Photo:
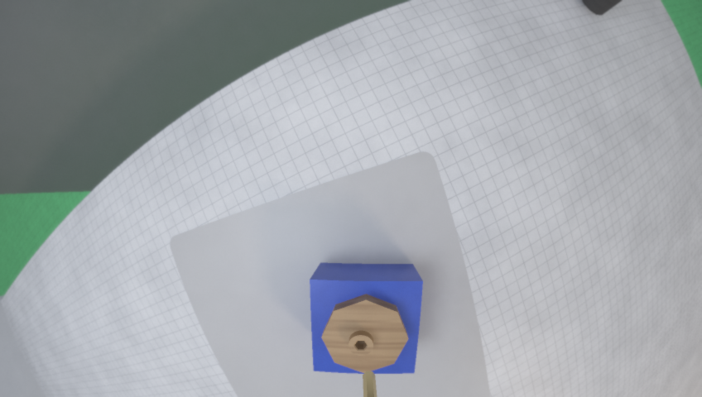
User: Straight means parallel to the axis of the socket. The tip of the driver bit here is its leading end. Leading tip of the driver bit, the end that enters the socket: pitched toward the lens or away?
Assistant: Toward the lens
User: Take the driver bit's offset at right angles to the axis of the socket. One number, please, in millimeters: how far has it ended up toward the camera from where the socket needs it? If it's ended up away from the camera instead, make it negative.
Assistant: -3.0 mm
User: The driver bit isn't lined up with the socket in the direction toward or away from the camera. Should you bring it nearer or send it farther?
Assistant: Nearer
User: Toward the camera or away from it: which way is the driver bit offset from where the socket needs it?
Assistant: Away
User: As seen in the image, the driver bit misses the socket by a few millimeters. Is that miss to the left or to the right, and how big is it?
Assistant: To the right, 5.2 mm
